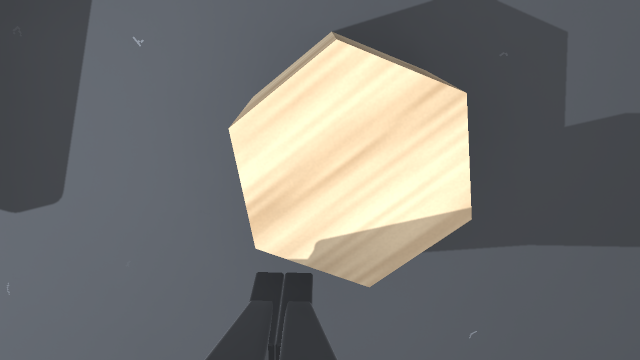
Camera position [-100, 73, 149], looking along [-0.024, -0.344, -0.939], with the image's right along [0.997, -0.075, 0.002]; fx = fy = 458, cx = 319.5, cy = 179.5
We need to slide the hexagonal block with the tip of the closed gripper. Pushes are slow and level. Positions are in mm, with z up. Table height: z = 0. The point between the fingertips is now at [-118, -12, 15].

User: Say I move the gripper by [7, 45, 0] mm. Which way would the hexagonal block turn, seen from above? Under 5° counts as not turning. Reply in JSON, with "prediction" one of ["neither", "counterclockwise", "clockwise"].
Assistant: {"prediction": "clockwise"}

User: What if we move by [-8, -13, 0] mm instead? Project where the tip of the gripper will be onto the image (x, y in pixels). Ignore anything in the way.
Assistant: [266, 315]

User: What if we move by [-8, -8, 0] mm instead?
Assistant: [262, 304]

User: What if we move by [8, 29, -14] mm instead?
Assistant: [302, 185]
